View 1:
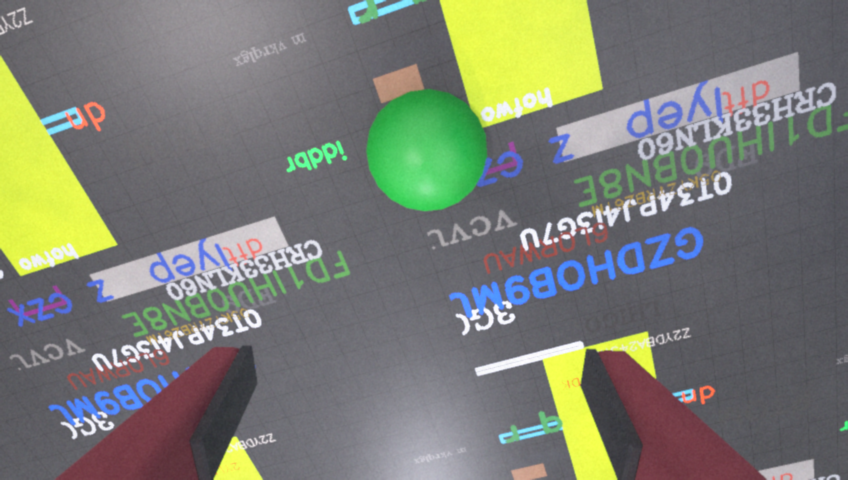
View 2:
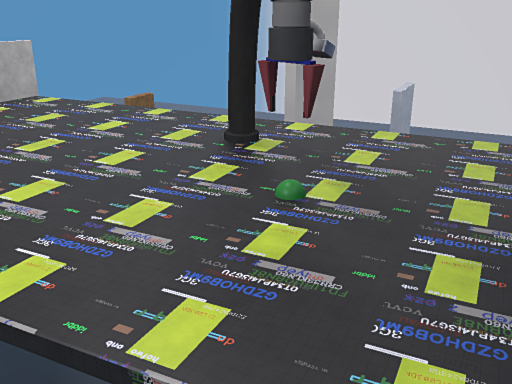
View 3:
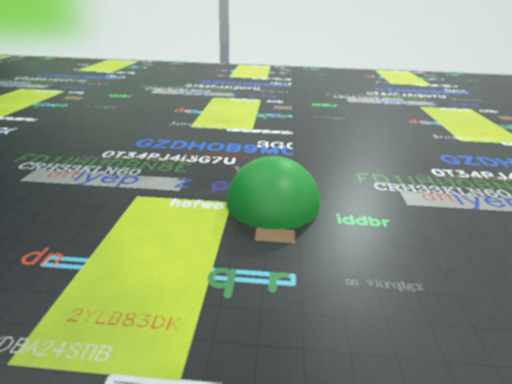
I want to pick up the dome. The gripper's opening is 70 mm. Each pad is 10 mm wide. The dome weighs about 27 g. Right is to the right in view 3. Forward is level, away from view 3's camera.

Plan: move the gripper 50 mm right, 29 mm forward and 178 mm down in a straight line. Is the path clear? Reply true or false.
false
